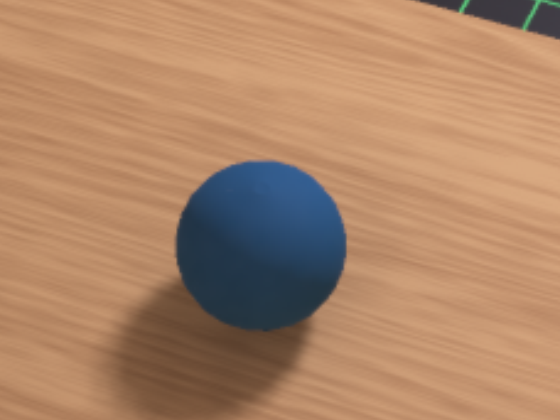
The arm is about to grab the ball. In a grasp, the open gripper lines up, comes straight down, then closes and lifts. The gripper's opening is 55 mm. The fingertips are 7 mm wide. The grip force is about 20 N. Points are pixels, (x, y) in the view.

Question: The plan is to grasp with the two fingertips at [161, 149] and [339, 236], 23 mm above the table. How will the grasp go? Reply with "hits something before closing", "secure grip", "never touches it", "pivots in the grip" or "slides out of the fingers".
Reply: hits something before closing
